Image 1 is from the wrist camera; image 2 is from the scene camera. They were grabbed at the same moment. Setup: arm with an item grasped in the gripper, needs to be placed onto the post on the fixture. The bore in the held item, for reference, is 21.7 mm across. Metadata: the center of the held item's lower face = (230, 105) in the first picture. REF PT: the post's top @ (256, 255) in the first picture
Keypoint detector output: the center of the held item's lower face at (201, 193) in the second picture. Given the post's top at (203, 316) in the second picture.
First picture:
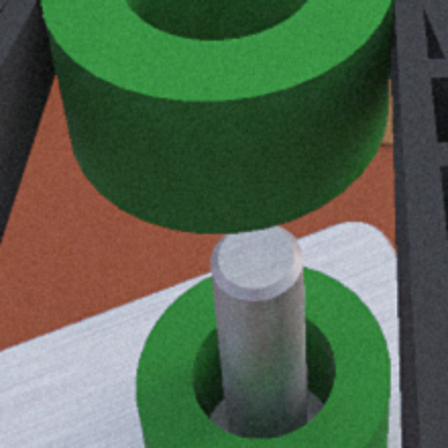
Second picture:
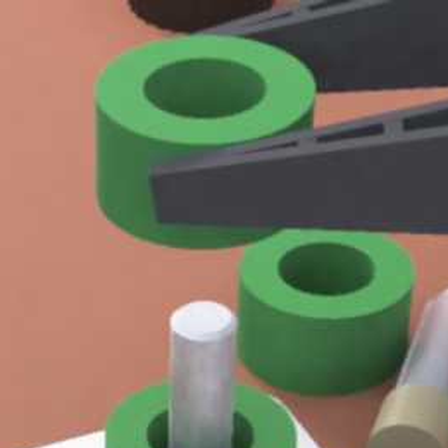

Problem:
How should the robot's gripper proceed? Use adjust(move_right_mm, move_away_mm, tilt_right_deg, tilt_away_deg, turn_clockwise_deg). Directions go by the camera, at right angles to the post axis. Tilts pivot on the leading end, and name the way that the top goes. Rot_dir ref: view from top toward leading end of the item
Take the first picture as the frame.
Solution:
adjust(1.9, -1.4, 0, 0, 0)
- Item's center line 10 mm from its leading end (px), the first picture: (226, 46)
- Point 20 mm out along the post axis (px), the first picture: (250, 158)
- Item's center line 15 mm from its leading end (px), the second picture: (203, 119)
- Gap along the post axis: 28.6 mm
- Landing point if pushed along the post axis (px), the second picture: (198, 322)
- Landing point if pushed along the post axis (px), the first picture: (242, 248)
